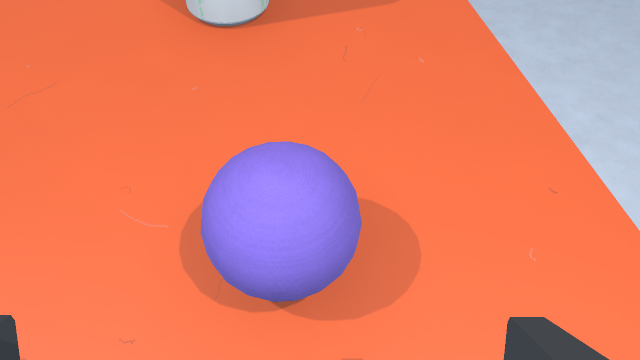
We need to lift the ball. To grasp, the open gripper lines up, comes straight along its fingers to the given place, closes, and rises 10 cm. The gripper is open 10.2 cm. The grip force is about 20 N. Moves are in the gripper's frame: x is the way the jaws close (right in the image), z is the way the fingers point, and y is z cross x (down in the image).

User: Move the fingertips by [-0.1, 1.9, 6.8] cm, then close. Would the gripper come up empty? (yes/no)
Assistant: yes
